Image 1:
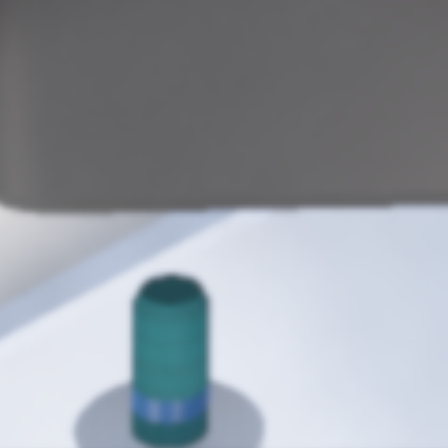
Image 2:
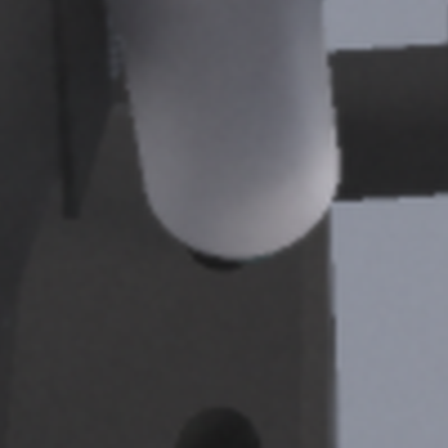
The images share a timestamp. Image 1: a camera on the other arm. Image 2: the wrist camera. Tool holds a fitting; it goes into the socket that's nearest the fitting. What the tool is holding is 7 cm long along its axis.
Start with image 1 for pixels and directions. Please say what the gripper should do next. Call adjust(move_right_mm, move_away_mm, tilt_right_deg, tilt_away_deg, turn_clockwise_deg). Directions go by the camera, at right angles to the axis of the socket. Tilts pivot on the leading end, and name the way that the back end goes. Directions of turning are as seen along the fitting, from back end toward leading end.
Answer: adjust(-3.2, 2.9, 2, -1, 0)
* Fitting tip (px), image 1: (171, 288)
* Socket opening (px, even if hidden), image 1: (123, 174)
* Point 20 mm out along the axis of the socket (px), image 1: (132, 417)
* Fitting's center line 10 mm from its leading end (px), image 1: (170, 410)
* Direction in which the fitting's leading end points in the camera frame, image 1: [0.03, -0.97, -0.25]
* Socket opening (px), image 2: (224, 232)
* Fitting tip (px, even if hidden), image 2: (251, 233)
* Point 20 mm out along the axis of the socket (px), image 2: (207, 126)
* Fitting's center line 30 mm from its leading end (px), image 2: (223, 40)
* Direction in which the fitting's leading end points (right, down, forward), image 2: [0.01, 0.56, 0.83]
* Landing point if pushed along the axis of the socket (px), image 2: (255, 271)
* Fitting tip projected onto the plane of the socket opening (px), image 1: (168, 189)
